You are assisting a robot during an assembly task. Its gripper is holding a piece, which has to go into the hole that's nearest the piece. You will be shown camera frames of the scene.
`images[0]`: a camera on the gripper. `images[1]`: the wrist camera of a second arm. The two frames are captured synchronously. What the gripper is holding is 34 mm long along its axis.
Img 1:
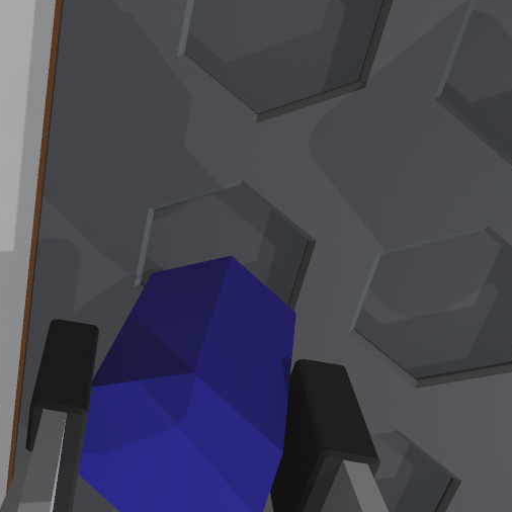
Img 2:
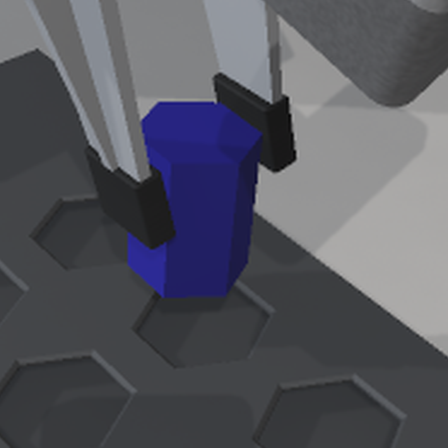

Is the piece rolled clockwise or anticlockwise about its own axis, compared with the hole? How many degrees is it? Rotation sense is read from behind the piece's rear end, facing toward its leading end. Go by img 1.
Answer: 0°
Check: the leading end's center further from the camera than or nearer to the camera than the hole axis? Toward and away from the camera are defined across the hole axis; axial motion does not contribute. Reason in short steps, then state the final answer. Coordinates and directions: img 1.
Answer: Img 1: leading end at [213, 327], hole at [220, 265]
Img 2: leading end at [188, 263], hole at [204, 319]
Let g be the gap along the axis, d the offset away from img 1's camera, and s the offset to the right in img 1
s ≈ -0.7 mm
In img 1 it looks 10.3 mm out along the axis: 0.47 g + 0.88 d + 0.01 s = 10.3
In img 2 it looks 12.6 mm out along the axis: 0.73 g + 0.49 d - 0.47 s = 12.6
Solving: g = 13.9 mm, d = 4.3 mm
So: Further
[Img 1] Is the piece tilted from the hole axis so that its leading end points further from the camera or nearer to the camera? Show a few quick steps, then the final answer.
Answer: Leading end at [213, 327]
30 mm back along its center line: [176, 443]
If it were straight, that would be at [205, 460]
The difference has a component of 11.7 px nearer to the camera
At about 6.11 px/mm, that's 11.7 / 6.11 = 1.9 mm
Its rear end leans asin(1.9 / 30) = 4° that way, so its leading end points further from the camera
So: Further
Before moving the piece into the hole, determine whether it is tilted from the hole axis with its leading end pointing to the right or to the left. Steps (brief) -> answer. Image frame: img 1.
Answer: Leading end at [213, 327]
30 mm back along its center line: [176, 443]
If it were straight, that would be at [205, 460]
The difference has a component of 29.9 px to the left
At about 8.17 px/mm, that's 29.9 / 8.17 = 3.7 mm
Its rear end leans asin(3.7 / 30) = 7° that way, so its leading end points to the right
So: Right
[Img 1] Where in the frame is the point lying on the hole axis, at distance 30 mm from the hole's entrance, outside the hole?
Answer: [216, 366]
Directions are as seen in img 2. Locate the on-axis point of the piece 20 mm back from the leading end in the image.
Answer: [193, 187]
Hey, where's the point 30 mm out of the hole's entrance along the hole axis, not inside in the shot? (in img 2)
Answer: [195, 214]
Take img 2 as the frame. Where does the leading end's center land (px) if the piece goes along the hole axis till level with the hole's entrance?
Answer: [192, 309]
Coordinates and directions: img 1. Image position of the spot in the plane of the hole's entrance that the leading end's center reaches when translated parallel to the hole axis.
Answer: [215, 285]
